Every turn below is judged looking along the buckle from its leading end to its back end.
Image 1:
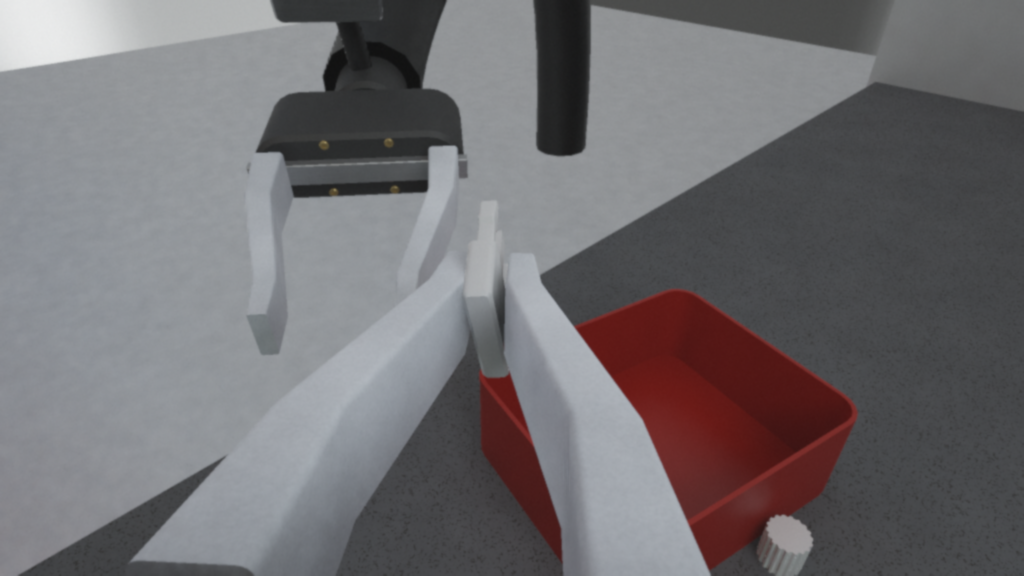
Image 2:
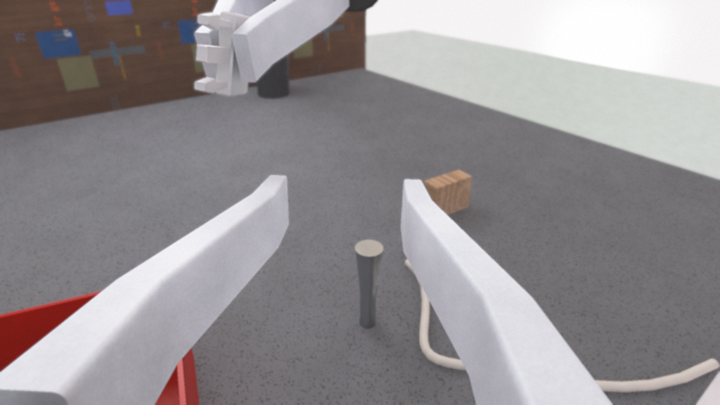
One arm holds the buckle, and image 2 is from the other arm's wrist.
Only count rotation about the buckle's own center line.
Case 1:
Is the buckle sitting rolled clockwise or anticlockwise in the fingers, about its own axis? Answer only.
clockwise
